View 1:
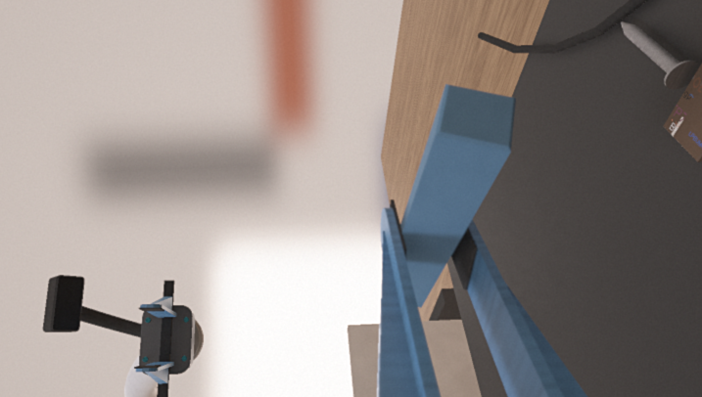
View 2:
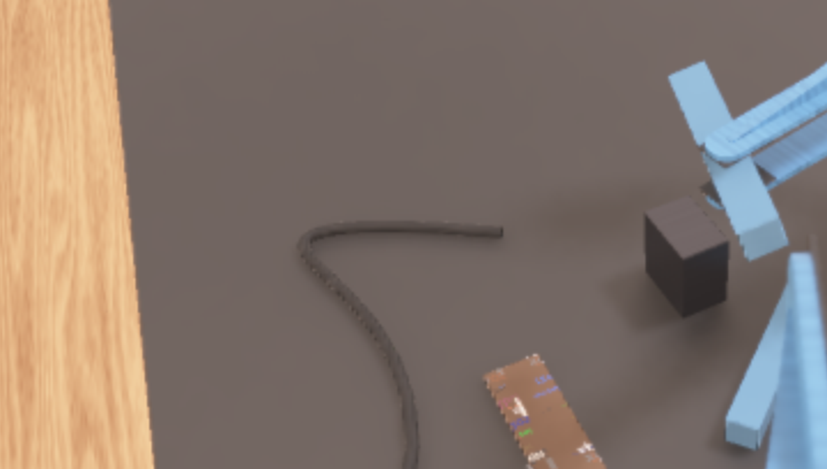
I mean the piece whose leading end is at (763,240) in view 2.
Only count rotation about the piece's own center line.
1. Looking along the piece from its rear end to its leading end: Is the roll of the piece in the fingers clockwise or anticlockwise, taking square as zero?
Clockwise
